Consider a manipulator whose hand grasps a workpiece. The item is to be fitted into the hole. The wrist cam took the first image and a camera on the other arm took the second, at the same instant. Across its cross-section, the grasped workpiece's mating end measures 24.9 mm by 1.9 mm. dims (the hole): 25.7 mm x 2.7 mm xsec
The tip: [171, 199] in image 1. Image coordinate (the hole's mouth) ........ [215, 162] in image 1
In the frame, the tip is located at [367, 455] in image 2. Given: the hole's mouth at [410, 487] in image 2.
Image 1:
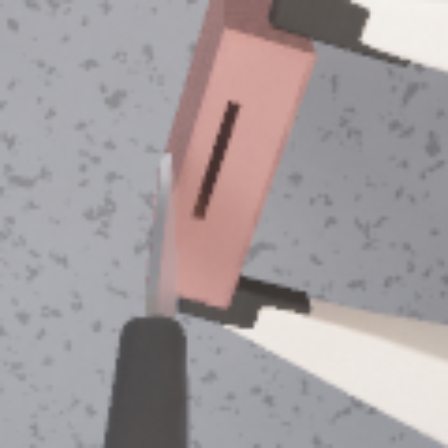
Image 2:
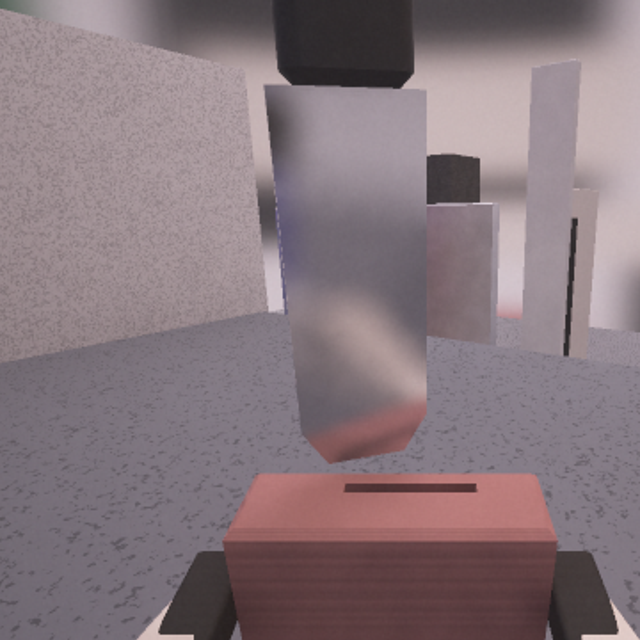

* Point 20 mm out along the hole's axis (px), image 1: [216, 200]
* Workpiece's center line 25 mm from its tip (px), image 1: [166, 250]
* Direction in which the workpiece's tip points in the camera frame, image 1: [0.02, -0.49, 0.87]
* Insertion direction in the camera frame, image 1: [0.02, -0.49, 0.87]
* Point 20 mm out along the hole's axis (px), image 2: [409, 396]
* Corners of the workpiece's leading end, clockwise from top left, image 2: [328, 461], [403, 448], [404, 450], [329, 464]
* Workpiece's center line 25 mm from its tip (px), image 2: [361, 341]
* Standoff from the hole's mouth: 2.9 mm
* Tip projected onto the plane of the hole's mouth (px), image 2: [367, 467]
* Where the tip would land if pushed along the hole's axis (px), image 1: [171, 193]

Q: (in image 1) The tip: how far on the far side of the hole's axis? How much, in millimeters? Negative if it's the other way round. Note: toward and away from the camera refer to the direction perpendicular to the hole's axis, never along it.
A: +7.1

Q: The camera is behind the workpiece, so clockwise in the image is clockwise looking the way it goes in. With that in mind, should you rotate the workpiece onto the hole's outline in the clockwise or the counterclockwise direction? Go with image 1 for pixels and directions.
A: Rotate it in the clockwise direction.

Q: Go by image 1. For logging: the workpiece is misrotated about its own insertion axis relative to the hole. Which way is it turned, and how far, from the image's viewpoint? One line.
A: counterclockwise 19 degrees

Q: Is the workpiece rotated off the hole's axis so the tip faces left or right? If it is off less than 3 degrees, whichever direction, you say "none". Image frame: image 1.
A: none
